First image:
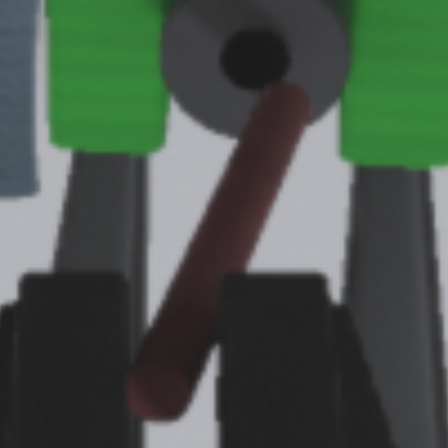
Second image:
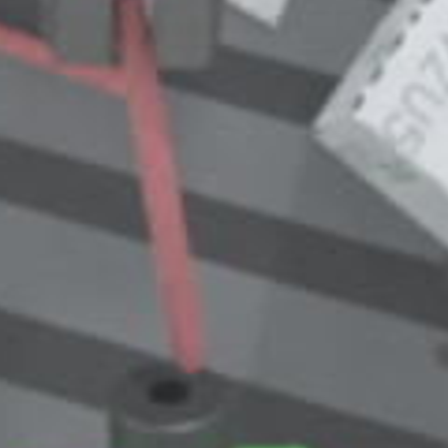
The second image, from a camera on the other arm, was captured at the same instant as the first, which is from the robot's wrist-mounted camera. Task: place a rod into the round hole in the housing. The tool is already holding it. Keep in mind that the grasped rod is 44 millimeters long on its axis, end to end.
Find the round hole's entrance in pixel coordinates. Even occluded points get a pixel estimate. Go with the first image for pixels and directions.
(254, 59)
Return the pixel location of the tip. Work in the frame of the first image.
(290, 94)
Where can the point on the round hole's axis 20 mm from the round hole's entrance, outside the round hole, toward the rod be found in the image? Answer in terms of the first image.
(246, 199)
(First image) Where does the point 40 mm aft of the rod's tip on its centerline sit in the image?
(171, 361)
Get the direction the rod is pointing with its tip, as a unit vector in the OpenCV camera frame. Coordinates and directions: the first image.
[0.23, -0.52, 0.82]
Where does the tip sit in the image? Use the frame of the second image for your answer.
(191, 368)
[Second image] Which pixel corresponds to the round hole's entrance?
(169, 392)
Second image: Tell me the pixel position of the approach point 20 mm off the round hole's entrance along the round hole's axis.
(165, 218)
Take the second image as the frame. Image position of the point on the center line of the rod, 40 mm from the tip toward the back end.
(131, 23)
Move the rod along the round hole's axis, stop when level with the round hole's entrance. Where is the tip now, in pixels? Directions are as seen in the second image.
(192, 396)
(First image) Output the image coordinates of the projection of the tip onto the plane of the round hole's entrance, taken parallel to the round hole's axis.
(290, 74)
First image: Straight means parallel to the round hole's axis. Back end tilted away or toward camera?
toward
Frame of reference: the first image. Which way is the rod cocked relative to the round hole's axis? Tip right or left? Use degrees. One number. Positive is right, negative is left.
9.5
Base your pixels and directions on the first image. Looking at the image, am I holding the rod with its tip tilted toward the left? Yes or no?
No
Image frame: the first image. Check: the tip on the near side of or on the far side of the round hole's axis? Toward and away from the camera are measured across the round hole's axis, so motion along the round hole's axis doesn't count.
far side
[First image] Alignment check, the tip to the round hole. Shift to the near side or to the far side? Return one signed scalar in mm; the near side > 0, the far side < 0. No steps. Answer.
1.1
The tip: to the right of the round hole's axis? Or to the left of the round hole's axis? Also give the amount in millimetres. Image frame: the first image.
right, 2.8 mm
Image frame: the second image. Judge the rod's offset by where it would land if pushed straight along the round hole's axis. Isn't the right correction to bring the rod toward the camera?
No
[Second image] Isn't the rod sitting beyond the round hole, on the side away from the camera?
No
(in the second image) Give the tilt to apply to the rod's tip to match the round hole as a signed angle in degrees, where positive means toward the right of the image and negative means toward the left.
-9.6°
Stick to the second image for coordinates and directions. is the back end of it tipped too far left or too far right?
left
